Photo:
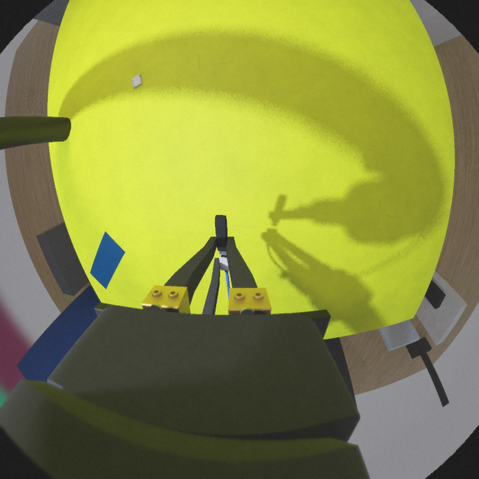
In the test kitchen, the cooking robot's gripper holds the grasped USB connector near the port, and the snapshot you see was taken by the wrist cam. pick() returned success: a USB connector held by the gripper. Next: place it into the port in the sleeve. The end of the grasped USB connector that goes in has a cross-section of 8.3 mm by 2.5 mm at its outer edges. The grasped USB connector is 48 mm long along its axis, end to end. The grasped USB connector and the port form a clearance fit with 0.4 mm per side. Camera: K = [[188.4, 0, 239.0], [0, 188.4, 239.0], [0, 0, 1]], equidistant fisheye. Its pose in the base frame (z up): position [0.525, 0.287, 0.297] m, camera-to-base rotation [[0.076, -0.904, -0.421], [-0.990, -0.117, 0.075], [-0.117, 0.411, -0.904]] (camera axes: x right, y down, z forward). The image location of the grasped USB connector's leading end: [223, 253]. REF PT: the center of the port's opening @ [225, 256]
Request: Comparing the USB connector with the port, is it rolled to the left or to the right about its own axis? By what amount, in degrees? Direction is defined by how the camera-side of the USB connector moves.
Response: Can't tell exactly from this view: probably between 23° left and 17° right. A closer look or another angle would help.
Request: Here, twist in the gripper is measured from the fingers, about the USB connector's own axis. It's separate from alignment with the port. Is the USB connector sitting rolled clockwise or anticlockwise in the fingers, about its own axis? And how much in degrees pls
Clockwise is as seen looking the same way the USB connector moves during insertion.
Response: Unclear from this view: probably between 24° clockwise and 16° anticlockwise. A closer look or another angle would help.
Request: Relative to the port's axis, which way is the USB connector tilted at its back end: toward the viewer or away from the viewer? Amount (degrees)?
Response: Away, 2°
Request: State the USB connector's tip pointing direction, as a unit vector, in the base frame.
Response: [-0.95, -0.02, -0.33]
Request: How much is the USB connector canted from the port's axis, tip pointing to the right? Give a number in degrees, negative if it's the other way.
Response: -2
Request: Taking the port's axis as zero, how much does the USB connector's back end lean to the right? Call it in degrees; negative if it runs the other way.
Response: 2
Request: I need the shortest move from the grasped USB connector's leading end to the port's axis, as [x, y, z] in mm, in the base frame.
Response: [1.2, -1.2, -2.9]
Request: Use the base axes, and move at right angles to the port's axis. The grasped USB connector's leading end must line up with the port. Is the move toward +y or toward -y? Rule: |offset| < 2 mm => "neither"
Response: neither
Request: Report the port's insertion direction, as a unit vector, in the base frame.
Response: [-0.93, -0.03, -0.36]
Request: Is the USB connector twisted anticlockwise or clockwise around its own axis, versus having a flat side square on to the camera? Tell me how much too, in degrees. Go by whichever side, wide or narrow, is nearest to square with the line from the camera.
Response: Can't tell exactly from this view: probably between 39° clockwise and 1° anticlockwise. A closer look or another angle would help.
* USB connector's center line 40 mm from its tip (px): [221, 223]
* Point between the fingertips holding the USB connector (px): [222, 241]
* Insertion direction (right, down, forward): [0.01, 0.70, 0.71]
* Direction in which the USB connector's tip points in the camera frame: [-0.02, 0.72, 0.69]
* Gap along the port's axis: 7.3 mm
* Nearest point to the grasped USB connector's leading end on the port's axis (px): [224, 251]
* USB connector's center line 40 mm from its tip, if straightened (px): [219, 224]
